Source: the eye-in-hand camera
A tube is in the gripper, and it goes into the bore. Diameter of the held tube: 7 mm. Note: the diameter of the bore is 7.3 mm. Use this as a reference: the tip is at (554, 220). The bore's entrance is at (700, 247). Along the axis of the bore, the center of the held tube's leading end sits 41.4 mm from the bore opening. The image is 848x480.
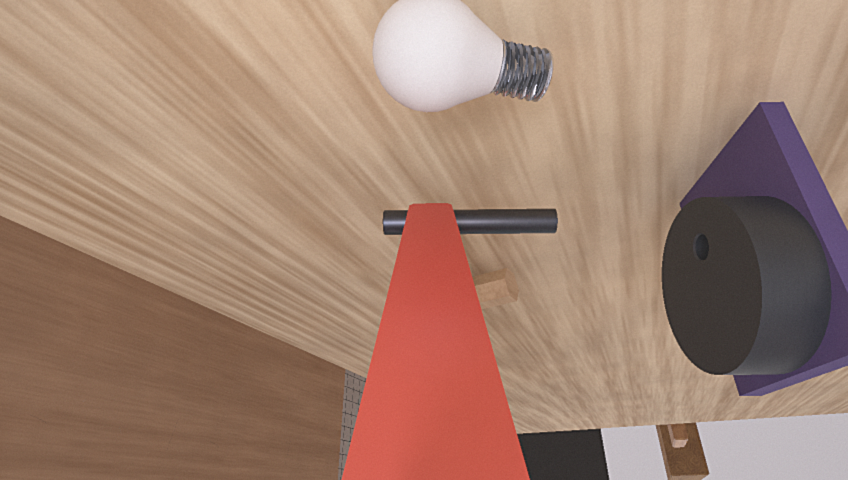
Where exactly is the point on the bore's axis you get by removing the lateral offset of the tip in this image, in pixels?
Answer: (553, 249)

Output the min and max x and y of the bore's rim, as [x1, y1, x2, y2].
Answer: [693, 234, 707, 260]

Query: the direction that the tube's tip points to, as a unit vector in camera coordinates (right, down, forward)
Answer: [1.00, -0.01, -0.02]

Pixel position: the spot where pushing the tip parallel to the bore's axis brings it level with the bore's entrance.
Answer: (703, 218)

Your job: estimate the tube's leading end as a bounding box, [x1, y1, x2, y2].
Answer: [551, 208, 557, 233]

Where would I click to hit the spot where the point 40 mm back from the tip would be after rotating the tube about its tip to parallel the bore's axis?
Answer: (412, 223)
